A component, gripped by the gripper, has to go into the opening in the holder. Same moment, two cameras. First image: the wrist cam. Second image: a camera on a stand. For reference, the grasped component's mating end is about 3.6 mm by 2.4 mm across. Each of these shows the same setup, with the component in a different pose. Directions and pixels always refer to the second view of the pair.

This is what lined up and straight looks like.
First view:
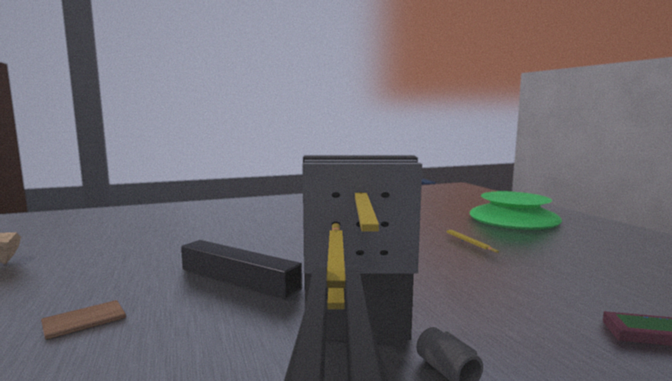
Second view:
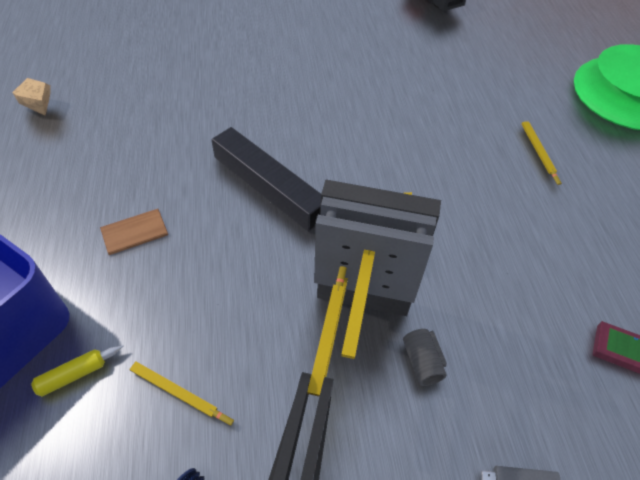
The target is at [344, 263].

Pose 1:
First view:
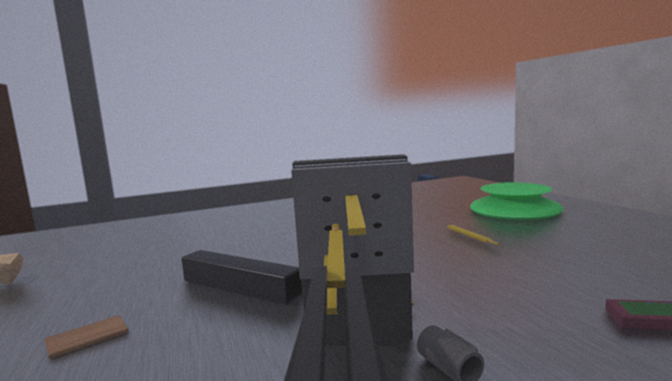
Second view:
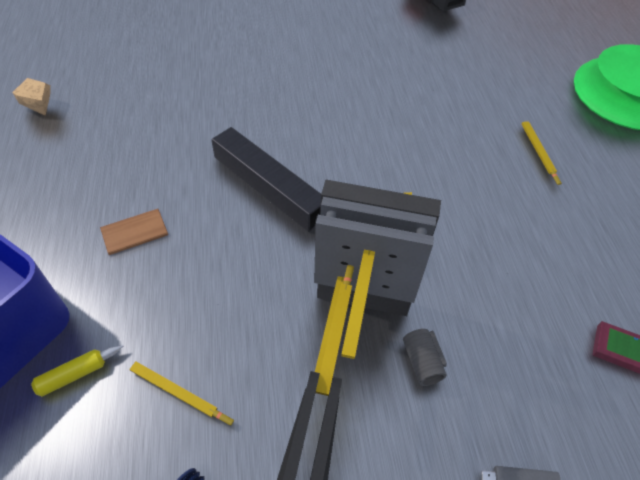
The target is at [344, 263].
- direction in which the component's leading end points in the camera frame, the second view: [0.22, -0.78, 0.58]

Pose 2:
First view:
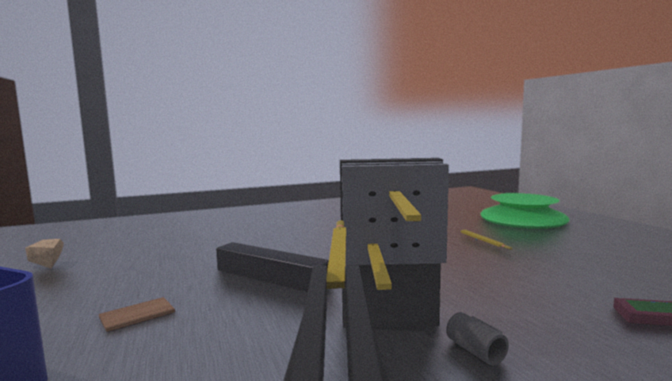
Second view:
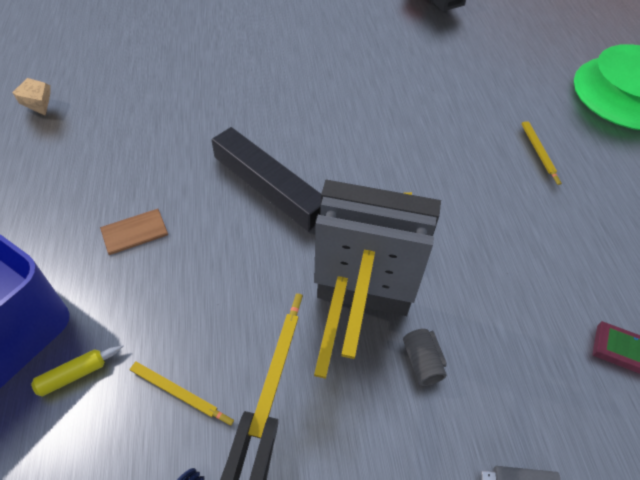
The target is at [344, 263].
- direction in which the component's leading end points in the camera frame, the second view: [0.25, -0.80, 0.54]

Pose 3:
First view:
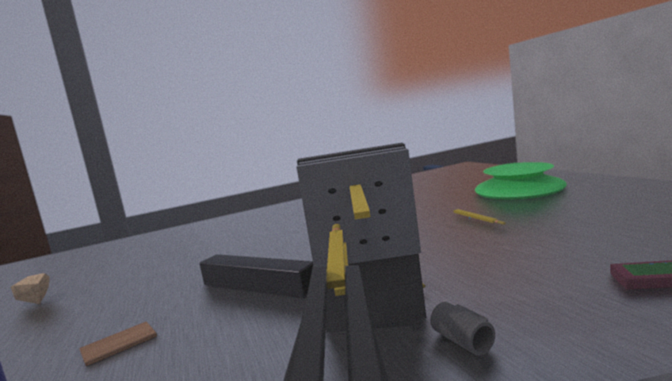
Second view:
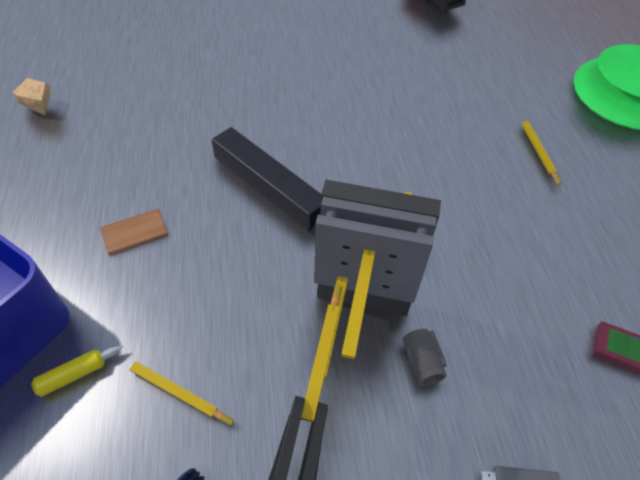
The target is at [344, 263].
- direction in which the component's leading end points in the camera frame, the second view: [0.22, -0.78, 0.59]

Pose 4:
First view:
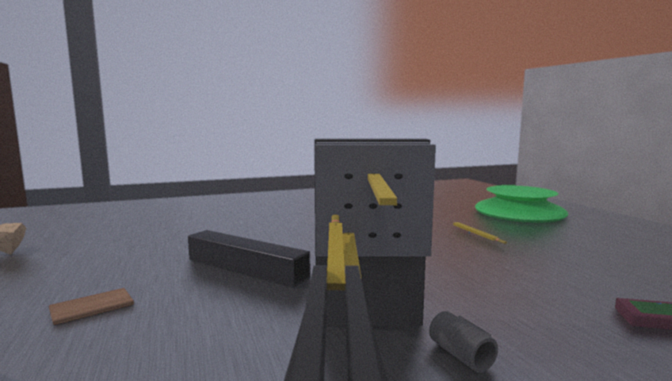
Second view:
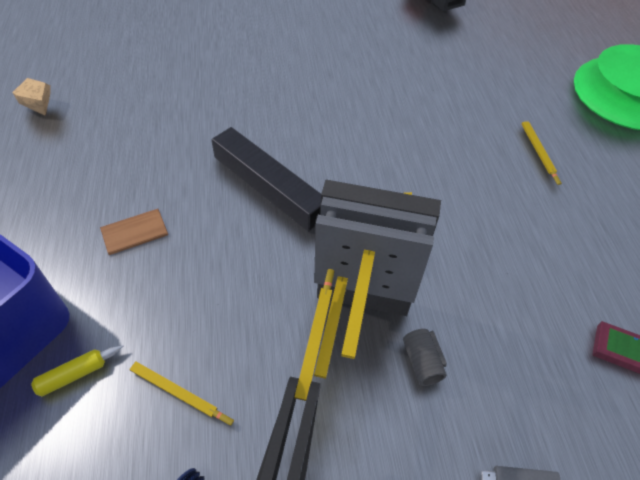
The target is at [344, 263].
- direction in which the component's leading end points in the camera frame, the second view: [0.21, -0.83, 0.52]

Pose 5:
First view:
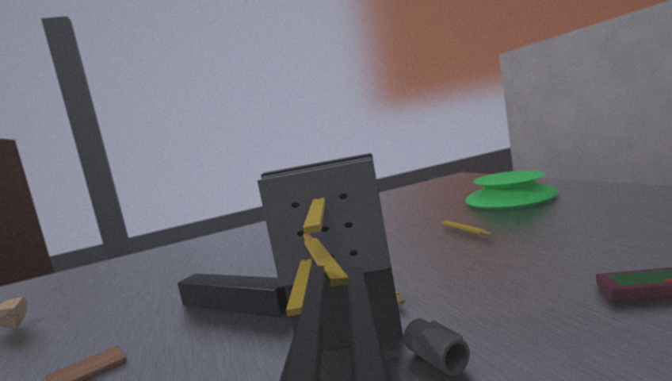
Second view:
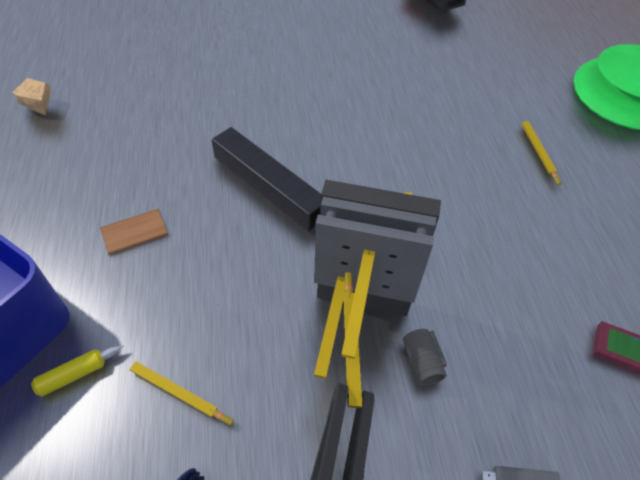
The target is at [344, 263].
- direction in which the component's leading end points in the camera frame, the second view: [-0.01, -0.81, 0.59]
